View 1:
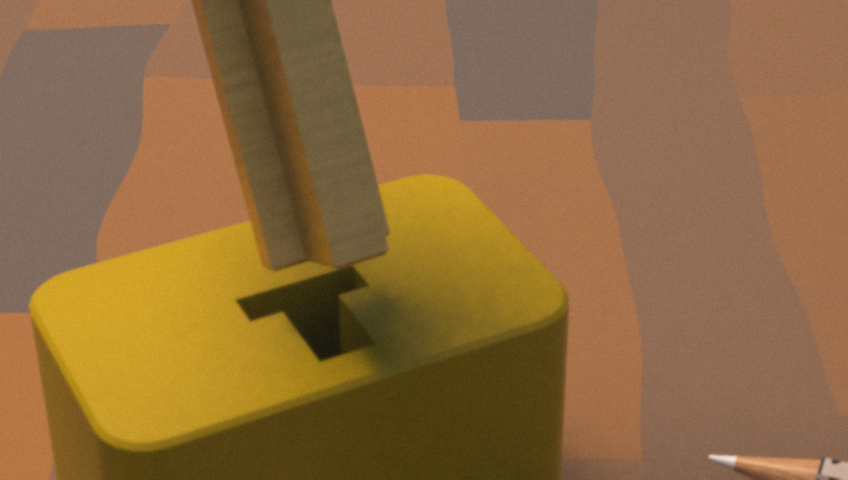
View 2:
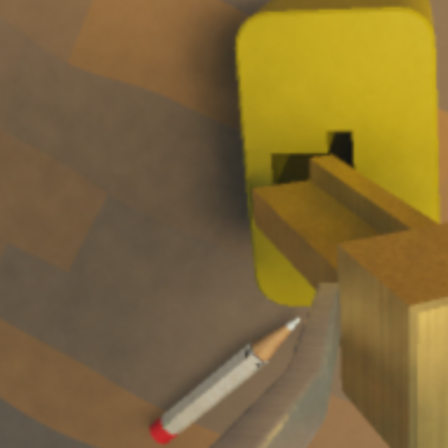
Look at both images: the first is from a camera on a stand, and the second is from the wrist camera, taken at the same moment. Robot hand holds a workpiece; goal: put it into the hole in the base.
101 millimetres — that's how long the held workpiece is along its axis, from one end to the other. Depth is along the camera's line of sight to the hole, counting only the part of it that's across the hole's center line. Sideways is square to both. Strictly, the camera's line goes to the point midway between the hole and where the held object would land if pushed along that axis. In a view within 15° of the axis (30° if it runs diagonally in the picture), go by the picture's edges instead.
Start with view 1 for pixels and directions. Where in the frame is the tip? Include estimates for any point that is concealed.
(341, 256)
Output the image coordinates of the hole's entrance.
(320, 316)
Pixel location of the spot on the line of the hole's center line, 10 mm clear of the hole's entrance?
(318, 271)
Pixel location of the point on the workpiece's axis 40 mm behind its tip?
(284, 33)
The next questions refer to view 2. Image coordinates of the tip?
(292, 199)
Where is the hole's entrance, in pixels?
(312, 171)
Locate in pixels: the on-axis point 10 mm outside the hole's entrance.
(308, 183)
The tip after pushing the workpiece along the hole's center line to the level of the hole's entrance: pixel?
(300, 181)
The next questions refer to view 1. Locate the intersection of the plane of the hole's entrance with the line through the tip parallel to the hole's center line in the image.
(344, 324)
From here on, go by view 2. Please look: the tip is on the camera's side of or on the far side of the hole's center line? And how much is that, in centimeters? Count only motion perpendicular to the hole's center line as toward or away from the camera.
far side, 0.42 cm
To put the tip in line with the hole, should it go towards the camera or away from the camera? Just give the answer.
towards
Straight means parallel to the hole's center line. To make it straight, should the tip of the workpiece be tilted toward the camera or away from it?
The tip should be tilted 13° toward the camera.
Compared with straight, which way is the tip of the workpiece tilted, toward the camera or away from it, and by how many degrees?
Away from the camera, 13°
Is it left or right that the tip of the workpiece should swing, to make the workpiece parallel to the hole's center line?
right
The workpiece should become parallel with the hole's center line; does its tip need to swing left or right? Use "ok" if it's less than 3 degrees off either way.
right
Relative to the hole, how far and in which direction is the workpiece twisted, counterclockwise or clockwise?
It's twisted 2° clockwise.
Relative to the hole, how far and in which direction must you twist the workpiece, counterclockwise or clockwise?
Twist it 2° counterclockwise.
